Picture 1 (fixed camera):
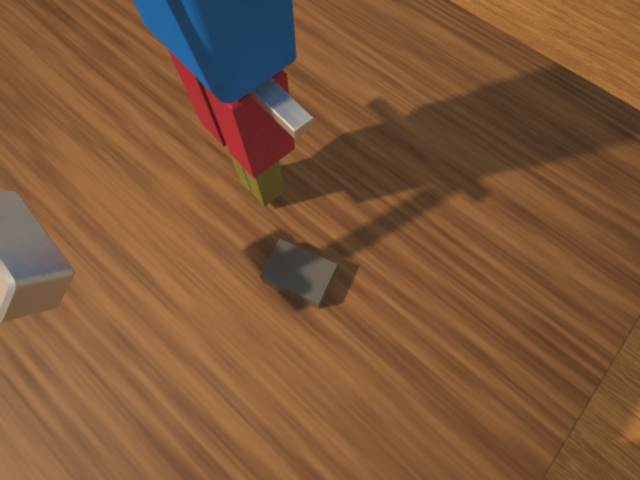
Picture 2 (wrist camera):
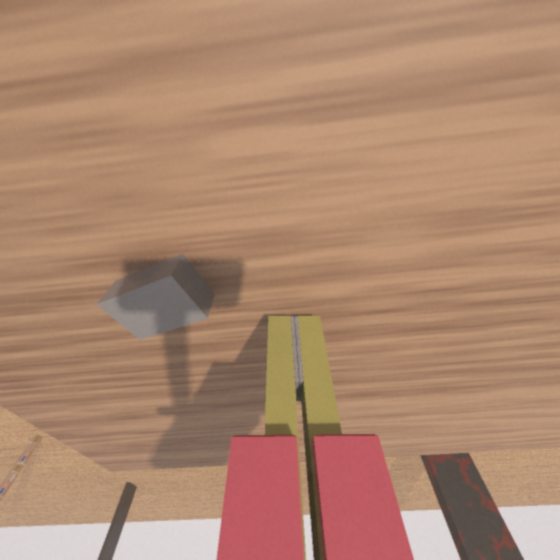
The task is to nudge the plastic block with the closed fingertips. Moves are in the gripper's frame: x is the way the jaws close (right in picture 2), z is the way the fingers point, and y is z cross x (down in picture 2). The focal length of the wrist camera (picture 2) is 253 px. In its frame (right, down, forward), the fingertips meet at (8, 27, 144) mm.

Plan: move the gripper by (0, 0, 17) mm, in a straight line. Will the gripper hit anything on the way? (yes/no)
yes

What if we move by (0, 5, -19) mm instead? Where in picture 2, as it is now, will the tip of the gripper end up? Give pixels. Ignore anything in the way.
(295, 362)
